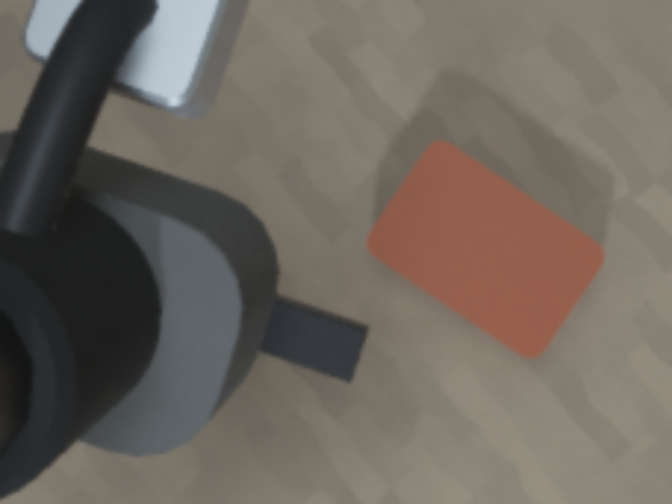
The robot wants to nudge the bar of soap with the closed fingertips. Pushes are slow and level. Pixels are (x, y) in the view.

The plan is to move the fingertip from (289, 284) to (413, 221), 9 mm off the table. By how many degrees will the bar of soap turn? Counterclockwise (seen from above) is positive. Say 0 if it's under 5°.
-16
